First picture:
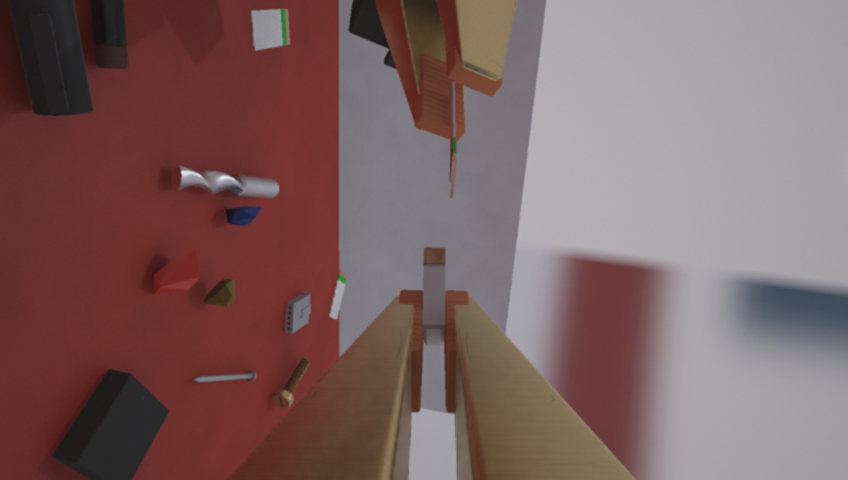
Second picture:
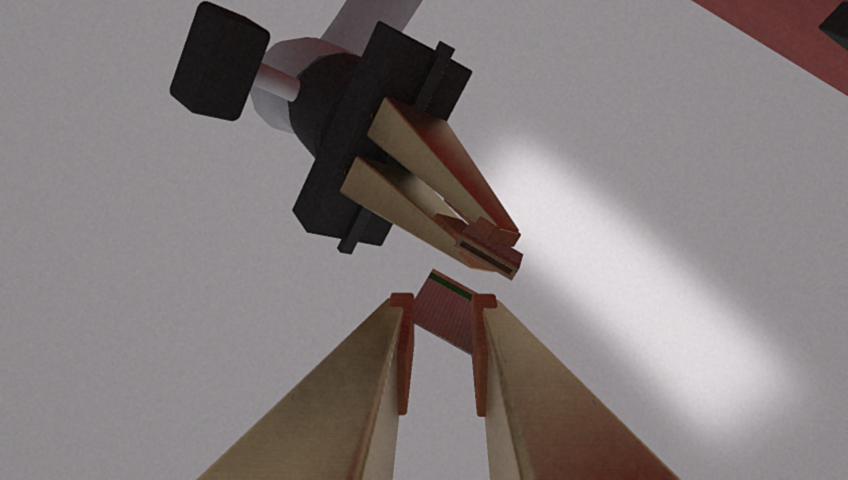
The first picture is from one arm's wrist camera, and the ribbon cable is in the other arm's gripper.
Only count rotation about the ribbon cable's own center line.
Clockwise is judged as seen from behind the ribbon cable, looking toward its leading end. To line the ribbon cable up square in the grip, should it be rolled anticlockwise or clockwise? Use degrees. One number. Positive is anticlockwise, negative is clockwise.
27
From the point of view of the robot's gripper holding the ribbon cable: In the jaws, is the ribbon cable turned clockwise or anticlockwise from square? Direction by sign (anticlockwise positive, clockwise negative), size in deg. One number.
-27
